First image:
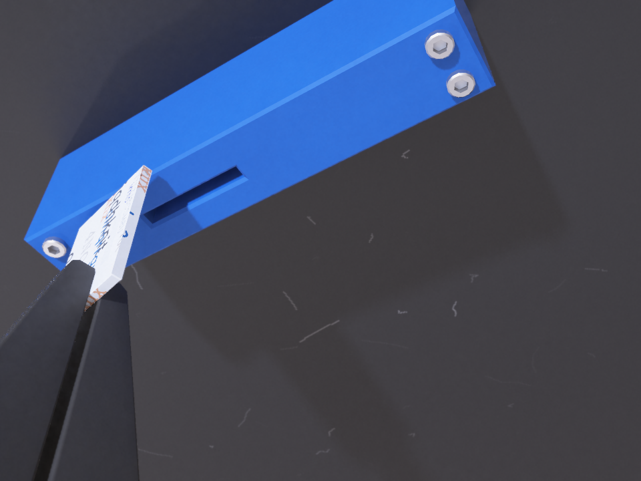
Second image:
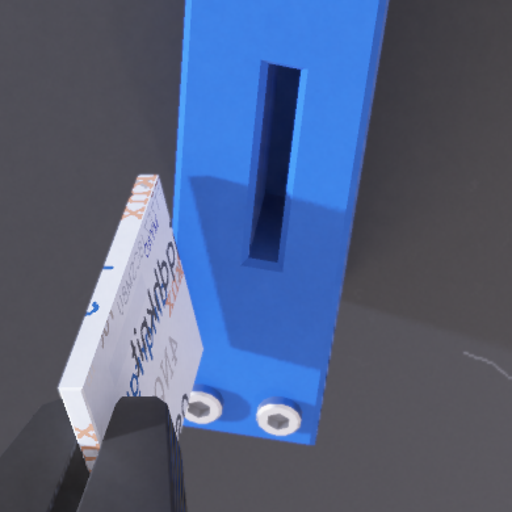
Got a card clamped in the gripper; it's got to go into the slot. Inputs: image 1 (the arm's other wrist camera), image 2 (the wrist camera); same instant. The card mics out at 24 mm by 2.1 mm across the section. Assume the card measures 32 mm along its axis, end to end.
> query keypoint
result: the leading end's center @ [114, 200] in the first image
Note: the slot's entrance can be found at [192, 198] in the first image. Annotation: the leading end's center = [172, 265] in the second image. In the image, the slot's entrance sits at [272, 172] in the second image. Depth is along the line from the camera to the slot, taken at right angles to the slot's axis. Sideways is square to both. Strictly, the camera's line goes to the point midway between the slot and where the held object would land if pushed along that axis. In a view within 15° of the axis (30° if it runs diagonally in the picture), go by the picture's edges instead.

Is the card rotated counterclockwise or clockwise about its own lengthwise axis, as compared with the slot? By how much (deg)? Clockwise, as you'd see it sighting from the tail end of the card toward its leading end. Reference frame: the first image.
Counterclockwise, 14°
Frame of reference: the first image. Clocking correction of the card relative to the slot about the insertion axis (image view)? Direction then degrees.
CW 14 deg
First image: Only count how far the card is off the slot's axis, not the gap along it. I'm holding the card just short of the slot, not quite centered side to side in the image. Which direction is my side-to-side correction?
Rightward.
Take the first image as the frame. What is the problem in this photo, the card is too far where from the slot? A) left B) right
A
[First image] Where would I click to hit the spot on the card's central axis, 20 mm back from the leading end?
[93, 265]
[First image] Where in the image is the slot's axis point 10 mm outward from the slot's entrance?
[186, 228]
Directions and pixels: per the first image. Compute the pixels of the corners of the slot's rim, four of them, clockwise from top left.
[142, 216], [235, 168], [244, 178], [151, 225]
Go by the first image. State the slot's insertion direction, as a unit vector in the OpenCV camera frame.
[0.00, -0.67, 0.75]
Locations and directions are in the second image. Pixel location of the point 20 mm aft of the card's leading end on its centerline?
[132, 393]
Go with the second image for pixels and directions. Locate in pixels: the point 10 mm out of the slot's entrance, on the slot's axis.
[257, 230]
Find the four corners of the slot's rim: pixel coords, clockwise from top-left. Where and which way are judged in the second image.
[267, 67], [300, 73], [276, 266], [247, 261]
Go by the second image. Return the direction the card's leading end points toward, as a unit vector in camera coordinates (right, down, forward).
[0.00, -0.66, 0.75]
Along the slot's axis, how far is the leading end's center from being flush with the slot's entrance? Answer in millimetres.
2.0 mm
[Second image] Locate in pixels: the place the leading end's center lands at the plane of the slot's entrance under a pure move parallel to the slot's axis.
[176, 254]
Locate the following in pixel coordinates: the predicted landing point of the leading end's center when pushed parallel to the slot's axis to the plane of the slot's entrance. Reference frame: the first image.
[116, 194]
